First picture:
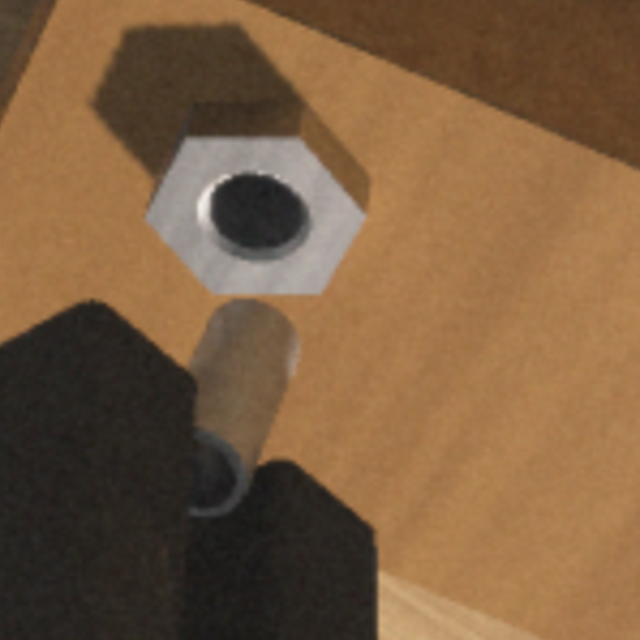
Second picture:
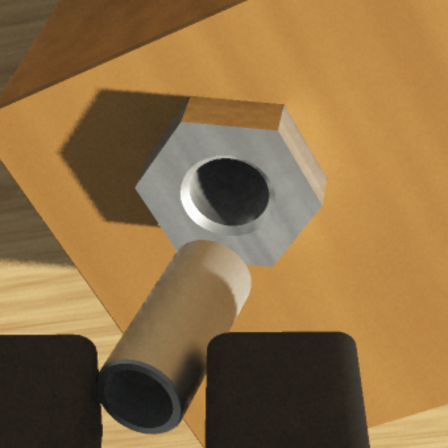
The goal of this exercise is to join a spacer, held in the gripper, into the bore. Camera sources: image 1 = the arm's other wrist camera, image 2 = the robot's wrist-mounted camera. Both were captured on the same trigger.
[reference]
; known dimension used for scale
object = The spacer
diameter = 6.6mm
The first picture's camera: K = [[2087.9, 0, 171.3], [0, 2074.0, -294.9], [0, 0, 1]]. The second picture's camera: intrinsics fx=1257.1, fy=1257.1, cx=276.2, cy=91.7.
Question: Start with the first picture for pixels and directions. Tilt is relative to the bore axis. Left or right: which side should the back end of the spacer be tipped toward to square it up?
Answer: Right
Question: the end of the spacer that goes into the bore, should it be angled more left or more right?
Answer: left
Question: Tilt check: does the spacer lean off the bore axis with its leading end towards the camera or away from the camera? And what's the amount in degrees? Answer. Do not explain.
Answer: Away, 7 degrees
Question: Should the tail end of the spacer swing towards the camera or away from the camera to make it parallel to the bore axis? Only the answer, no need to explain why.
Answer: Away
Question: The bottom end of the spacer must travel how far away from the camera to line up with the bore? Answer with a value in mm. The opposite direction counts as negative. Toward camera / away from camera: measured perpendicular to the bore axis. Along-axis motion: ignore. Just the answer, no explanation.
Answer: 0.7
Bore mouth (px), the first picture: (254, 217)
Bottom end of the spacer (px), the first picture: (252, 340)
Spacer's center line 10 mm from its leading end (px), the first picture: (214, 429)
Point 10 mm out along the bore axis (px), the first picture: (235, 310)
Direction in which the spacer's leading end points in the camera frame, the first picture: [0.28, -0.29, 0.92]
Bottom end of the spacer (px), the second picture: (211, 275)
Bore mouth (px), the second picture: (228, 196)
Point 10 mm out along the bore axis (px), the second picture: (209, 265)
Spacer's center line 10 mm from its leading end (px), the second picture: (163, 356)
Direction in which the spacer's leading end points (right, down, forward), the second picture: [0.30, -0.46, 0.83]
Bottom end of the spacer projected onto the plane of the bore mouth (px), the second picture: (235, 182)
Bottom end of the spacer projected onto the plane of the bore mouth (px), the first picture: (276, 215)
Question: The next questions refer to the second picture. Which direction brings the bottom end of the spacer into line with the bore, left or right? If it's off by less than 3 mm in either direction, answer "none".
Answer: none
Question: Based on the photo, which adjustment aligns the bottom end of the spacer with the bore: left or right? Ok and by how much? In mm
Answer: Left, 0.3 mm
